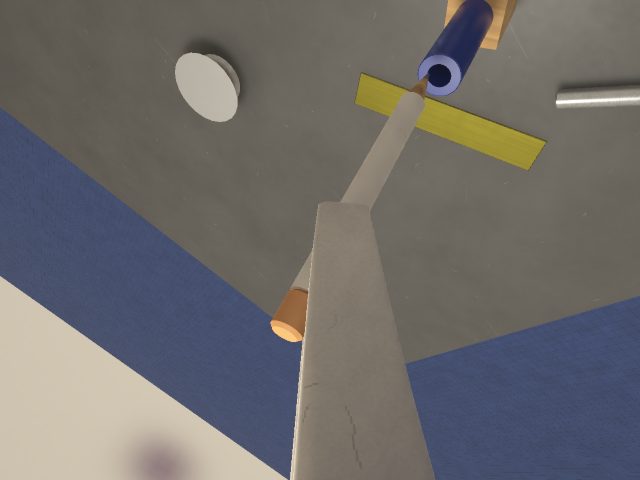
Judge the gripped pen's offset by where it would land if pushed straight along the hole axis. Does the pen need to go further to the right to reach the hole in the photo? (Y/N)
Y
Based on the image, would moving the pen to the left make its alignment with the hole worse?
Yes
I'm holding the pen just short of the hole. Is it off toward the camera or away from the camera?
It's off toward the camera.
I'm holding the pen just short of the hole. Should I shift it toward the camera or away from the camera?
I should shift it away from the camera.
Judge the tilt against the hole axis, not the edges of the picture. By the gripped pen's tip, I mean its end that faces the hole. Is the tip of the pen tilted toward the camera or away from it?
toward
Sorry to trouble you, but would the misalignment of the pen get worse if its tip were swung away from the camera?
No
